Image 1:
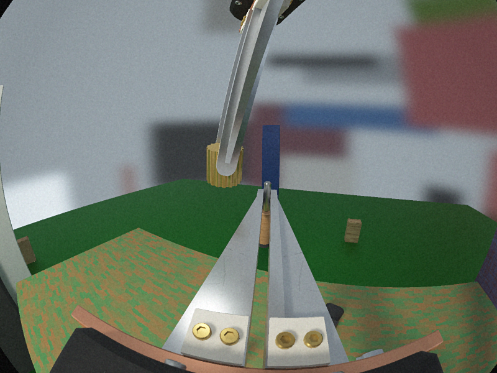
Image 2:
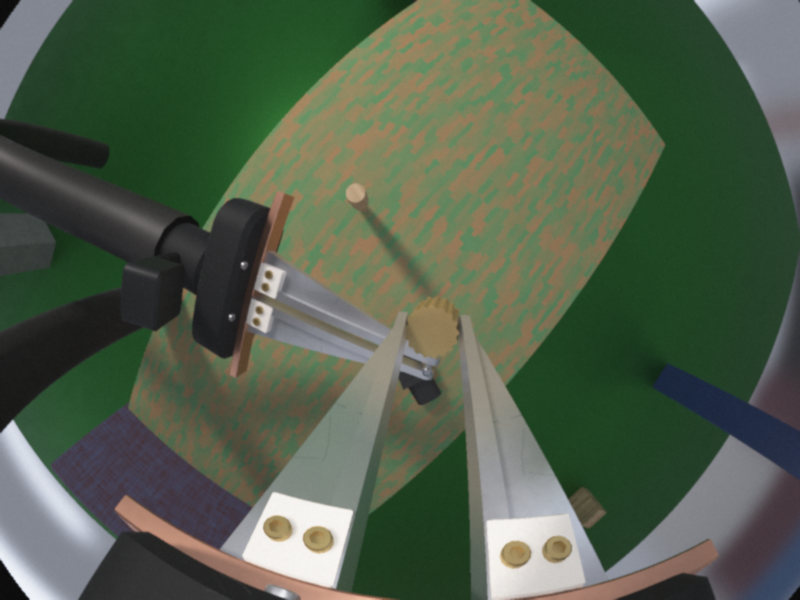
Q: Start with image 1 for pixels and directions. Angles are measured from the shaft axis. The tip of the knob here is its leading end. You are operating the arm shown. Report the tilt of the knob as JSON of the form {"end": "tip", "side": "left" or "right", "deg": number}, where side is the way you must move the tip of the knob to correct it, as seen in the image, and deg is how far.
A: {"end": "tip", "side": "right", "deg": 4}

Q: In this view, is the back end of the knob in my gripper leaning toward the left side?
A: No

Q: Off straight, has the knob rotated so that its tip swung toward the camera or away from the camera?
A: Away from the camera

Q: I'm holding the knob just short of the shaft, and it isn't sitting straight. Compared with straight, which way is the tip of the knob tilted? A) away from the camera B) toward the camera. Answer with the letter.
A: A

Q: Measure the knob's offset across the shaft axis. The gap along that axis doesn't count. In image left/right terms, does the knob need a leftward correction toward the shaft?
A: No

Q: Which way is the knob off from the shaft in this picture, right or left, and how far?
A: Left, 31 mm

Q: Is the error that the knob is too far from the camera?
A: No
